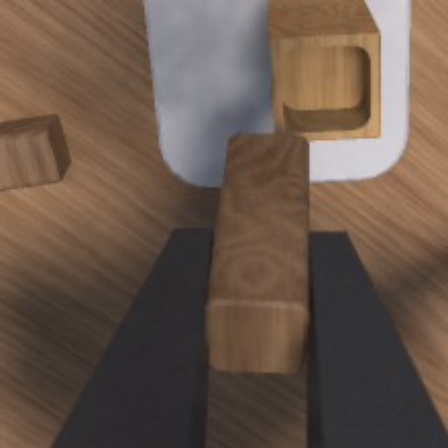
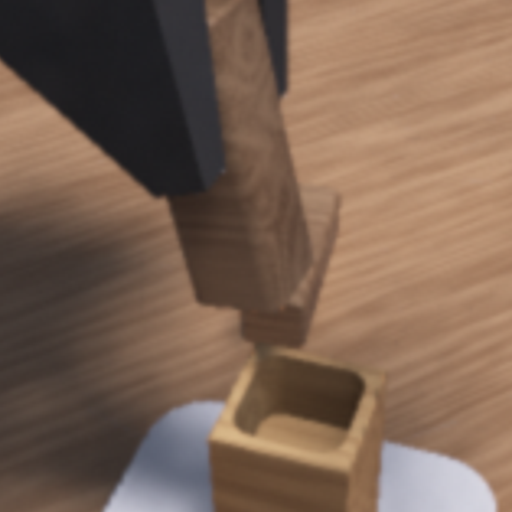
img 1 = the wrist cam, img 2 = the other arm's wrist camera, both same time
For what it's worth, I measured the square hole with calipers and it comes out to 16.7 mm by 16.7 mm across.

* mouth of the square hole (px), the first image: (326, 90)
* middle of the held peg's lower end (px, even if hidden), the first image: (268, 165)
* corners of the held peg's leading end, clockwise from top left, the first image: (231, 133), (306, 136), (303, 196), (231, 193)
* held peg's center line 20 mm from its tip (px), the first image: (263, 235)
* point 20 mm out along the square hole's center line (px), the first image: (334, 126)
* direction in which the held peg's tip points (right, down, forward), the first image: [0.03, -0.61, 0.79]
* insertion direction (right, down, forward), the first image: [-0.02, -0.42, 0.91]
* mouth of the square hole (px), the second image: (300, 401)
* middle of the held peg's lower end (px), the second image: (256, 282)
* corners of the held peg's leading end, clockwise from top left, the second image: (235, 254), (315, 259), (279, 313), (196, 305)
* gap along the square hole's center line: 10.3 mm
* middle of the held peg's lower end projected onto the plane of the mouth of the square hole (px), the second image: (258, 333)
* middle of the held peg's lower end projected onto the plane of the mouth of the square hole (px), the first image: (267, 145)
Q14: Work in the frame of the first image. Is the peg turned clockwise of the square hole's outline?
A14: Yes.
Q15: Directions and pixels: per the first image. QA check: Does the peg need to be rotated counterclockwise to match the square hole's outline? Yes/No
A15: Yes
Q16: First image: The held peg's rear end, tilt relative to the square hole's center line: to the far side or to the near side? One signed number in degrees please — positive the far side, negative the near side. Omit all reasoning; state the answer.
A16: 12
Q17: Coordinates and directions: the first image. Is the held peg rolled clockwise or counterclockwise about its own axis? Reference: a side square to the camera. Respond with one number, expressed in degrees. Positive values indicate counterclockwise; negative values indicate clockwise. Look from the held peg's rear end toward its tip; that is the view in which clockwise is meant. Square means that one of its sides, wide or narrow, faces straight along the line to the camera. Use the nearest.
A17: 2
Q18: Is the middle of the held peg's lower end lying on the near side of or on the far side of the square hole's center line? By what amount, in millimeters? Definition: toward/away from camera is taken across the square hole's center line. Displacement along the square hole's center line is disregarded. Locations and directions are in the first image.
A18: 9.8 mm to the far side
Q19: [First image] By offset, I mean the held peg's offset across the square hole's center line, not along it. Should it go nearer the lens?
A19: Yes
